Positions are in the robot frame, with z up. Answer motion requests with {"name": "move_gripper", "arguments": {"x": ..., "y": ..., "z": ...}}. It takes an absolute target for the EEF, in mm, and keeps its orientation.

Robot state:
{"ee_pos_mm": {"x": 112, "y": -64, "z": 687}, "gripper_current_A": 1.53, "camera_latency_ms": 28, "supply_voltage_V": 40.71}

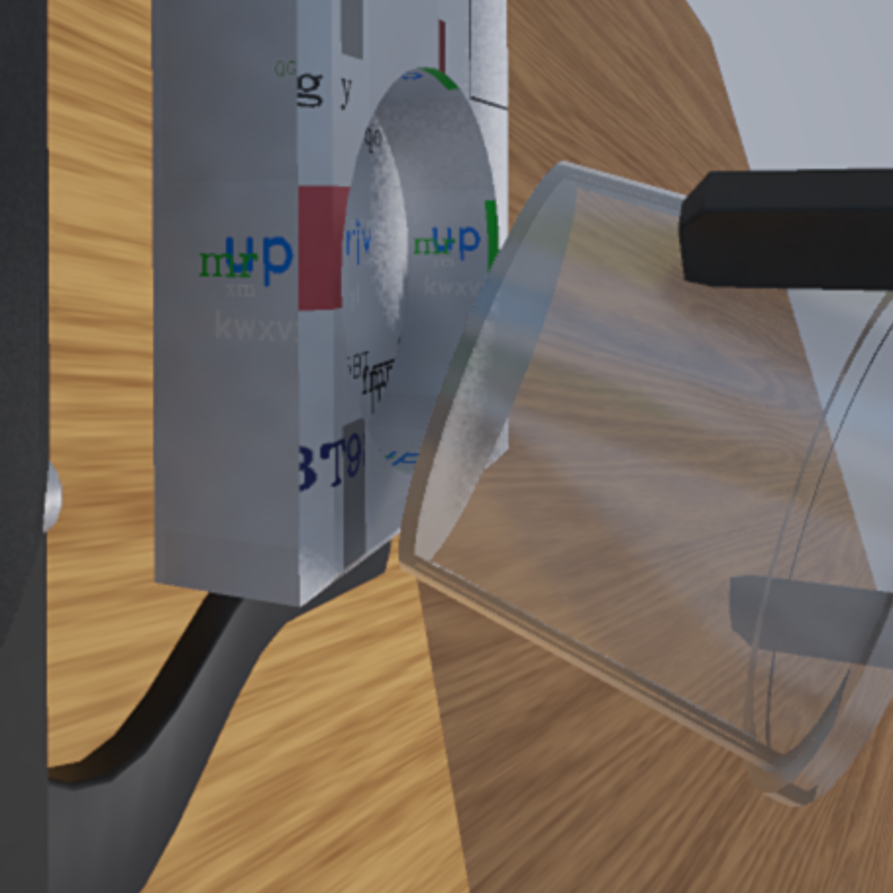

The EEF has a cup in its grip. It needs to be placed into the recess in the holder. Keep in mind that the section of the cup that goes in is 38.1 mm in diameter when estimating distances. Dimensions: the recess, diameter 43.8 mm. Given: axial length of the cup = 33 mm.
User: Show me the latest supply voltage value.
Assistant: 40.71 V
